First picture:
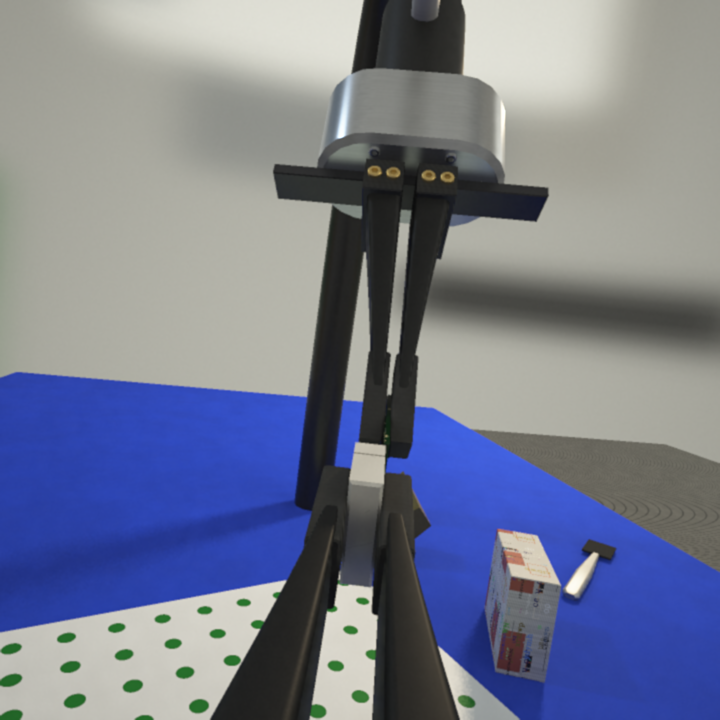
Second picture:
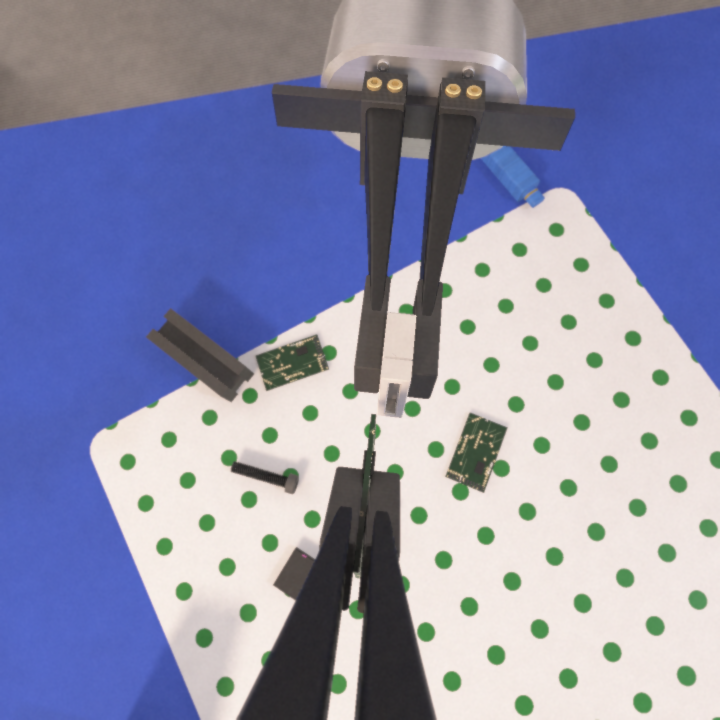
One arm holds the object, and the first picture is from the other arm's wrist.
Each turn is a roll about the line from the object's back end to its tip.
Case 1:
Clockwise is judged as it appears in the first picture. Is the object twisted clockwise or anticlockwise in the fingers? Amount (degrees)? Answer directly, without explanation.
Clockwise, 2°

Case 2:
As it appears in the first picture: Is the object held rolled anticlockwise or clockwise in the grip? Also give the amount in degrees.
Clockwise, 2°
